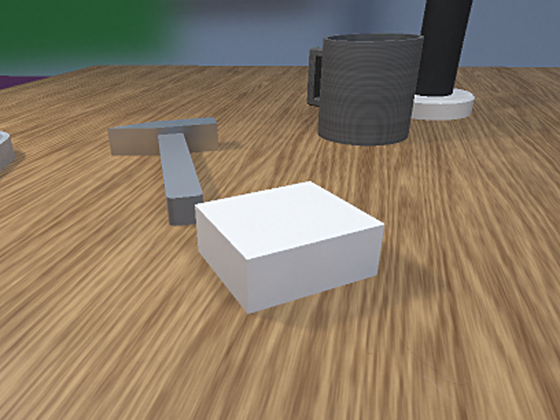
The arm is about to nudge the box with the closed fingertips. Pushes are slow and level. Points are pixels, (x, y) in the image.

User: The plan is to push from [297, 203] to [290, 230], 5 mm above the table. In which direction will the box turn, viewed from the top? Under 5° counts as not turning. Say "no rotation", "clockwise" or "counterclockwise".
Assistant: clockwise
